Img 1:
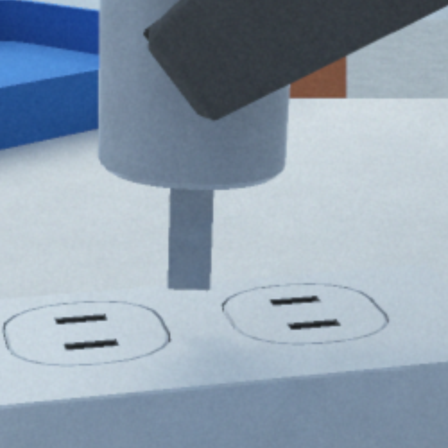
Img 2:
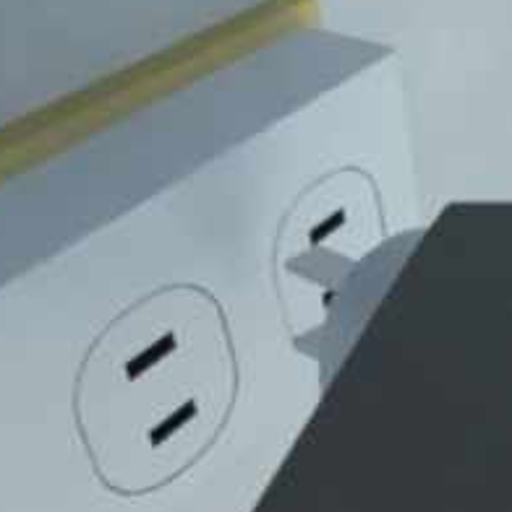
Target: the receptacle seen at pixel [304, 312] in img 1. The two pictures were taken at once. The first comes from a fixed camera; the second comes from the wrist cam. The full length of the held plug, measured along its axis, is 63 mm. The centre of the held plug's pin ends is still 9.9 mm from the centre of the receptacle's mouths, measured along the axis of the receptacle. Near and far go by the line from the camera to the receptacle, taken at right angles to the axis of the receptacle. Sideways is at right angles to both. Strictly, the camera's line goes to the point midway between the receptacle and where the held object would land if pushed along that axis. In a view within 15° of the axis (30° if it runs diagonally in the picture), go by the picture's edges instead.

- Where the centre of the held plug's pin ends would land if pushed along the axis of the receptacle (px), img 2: (256, 274)
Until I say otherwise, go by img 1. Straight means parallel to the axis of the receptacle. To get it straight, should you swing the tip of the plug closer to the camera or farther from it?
closer
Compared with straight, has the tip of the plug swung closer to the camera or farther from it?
farther
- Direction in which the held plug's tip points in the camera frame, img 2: [-0.77, -0.22, 0.60]
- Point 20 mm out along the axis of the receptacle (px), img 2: (261, 447)
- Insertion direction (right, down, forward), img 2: [-0.81, -0.24, 0.54]
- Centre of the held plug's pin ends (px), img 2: (303, 295)
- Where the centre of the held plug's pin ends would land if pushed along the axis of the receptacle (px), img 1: (190, 337)
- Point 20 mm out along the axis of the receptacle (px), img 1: (302, 190)
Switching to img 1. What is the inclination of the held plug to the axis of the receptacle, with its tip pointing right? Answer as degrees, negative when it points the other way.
-4
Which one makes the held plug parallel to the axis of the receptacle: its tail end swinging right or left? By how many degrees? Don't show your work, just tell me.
4° left
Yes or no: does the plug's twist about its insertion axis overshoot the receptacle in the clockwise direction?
Yes
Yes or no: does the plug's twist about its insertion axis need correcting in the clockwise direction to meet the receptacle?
No
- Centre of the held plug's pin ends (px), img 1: (188, 275)
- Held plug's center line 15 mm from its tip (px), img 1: (191, 179)
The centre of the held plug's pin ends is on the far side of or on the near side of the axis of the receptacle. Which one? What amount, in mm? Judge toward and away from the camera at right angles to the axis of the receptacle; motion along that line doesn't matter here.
10.8 mm to the near side
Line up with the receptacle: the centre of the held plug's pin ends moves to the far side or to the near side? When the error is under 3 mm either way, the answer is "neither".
Far side
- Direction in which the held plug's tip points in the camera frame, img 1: [-0.06, 0.93, 0.35]
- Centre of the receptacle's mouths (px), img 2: (162, 389)
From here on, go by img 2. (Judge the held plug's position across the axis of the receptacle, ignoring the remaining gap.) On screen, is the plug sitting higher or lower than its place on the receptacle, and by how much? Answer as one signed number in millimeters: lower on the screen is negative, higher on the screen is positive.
+20.1 mm
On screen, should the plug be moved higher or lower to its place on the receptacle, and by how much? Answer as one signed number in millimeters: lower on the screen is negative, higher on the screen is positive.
-20.1 mm
